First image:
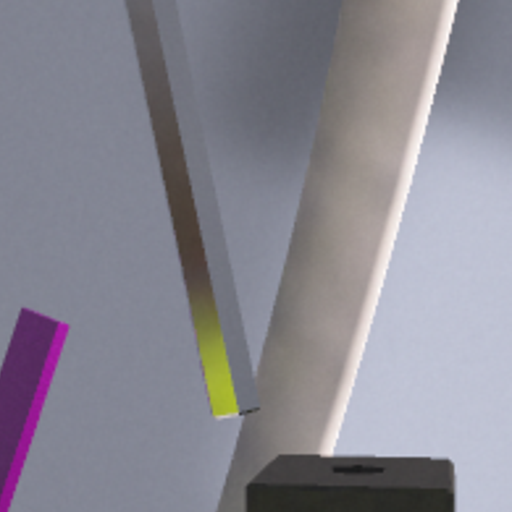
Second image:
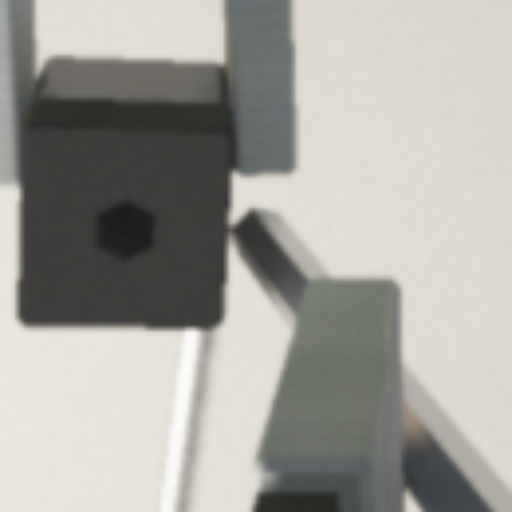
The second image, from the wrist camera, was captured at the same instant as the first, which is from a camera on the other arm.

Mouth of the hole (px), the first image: (357,469)
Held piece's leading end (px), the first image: (236,414)
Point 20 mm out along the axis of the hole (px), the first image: (360,242)
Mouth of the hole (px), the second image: (125,230)
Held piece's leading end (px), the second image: (256,231)
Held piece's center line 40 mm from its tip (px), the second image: (422,445)
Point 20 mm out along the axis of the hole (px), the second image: (116,325)
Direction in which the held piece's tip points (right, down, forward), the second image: [-0.38, -0.22, 0.90]
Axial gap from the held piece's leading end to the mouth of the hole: 4.9 mm
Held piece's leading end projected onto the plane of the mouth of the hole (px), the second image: (254,211)
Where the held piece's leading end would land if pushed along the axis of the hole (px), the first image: (236,470)

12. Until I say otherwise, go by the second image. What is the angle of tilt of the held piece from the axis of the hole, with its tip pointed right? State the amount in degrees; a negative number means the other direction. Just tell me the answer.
-11.9

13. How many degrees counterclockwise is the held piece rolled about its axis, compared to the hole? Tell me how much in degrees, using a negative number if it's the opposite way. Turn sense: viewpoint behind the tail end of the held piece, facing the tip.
+16.8

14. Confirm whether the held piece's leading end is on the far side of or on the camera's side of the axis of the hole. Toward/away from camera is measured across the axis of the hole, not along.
Camera's side

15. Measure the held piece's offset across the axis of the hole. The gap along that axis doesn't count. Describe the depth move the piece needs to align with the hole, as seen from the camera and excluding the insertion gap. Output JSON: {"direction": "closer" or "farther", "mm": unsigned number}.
{"direction": "farther", "mm": 1.3}

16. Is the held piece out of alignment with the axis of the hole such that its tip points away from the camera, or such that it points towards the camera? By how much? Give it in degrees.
Away, 0.4°

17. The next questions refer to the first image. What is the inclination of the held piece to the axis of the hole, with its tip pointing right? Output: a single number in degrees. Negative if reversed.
+11.9
